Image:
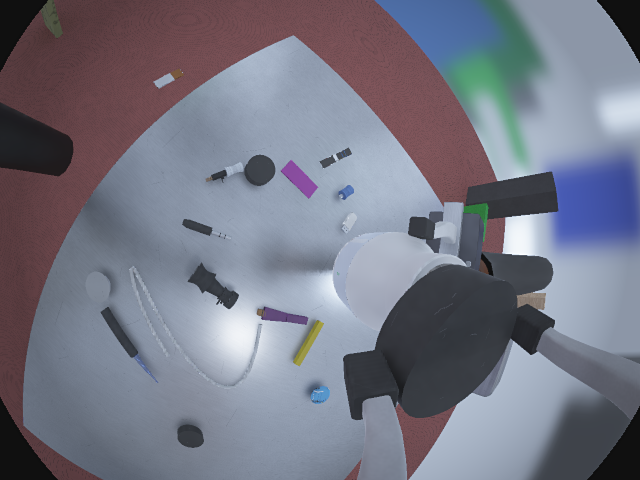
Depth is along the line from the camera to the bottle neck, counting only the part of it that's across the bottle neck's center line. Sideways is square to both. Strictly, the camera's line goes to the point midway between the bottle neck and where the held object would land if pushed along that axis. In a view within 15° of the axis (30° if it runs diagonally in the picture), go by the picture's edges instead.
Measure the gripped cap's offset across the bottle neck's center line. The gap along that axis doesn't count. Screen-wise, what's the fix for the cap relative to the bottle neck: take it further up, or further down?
Take it further up on the screen.
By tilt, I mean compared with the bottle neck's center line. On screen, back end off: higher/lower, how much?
Lower, 6°
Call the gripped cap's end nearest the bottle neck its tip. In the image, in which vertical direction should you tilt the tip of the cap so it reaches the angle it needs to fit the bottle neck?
Down
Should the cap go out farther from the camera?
Yes
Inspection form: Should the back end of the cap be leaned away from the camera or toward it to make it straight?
The back end should be leaned 7° toward the camera.
